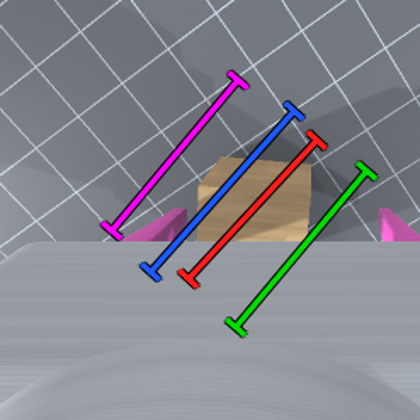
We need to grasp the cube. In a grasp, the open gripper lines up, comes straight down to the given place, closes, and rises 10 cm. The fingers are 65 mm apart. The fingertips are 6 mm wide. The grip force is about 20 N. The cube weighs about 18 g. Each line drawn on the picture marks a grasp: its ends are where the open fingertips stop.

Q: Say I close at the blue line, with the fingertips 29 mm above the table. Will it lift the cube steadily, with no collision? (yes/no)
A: no
